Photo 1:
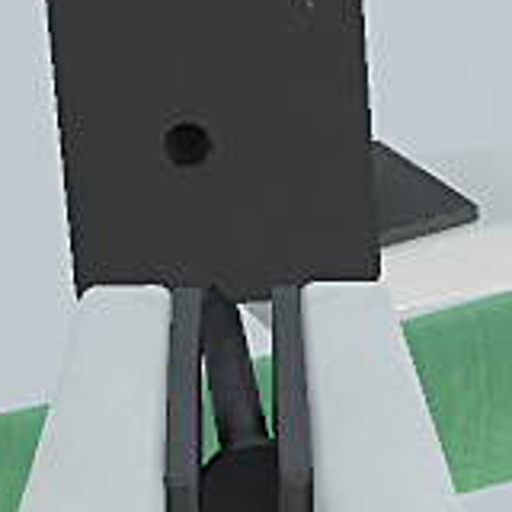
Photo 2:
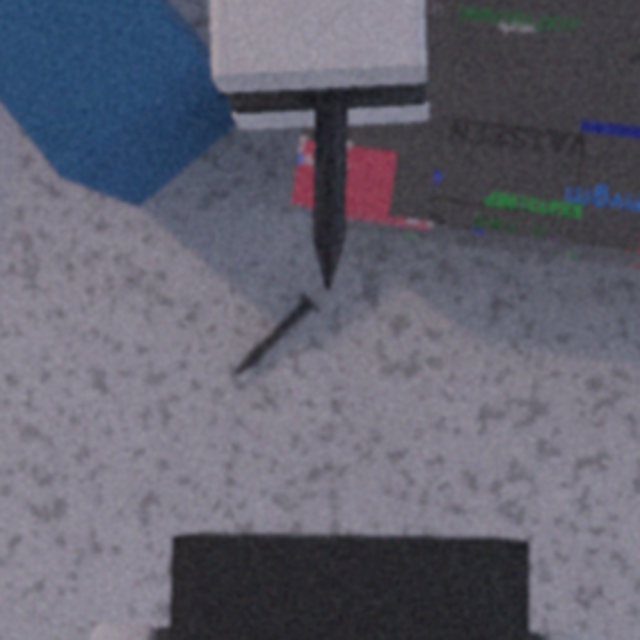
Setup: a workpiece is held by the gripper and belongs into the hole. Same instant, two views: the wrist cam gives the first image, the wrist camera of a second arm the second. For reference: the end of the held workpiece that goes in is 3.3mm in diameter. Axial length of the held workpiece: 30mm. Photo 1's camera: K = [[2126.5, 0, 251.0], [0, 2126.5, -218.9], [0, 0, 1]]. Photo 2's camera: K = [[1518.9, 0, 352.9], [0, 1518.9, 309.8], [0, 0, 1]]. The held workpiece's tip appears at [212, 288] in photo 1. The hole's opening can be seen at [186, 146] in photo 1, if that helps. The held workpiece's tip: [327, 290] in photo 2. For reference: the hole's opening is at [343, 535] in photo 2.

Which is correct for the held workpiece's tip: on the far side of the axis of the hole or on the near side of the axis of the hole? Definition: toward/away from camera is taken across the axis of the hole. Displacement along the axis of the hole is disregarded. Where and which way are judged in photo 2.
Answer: Near side
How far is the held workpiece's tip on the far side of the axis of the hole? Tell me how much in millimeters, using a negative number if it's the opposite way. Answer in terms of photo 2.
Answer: -2.2
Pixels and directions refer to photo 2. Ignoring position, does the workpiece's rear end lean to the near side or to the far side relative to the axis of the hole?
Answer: Near side
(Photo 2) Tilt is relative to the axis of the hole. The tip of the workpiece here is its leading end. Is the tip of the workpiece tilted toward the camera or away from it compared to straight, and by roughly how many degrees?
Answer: Away from the camera, 6°
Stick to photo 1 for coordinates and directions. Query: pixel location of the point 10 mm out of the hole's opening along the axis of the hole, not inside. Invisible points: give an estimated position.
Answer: [184, 193]
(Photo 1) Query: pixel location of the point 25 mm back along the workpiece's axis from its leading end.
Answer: [247, 458]
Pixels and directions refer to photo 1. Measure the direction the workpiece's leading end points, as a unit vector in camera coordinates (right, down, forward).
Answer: [-0.11, -0.20, 0.97]
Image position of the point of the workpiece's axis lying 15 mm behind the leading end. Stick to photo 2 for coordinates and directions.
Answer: [330, 137]
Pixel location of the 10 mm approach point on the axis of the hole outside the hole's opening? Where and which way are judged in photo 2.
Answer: [344, 432]
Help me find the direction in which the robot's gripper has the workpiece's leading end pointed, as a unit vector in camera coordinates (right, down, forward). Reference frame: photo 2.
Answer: [-0.02, 1.00, -0.04]
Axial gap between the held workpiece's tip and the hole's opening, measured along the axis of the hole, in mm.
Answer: 23.7 mm
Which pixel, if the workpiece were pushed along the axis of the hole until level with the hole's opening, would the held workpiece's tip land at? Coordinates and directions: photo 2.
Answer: [323, 535]
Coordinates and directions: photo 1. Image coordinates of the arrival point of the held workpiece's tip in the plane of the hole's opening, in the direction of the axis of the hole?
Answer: [213, 164]
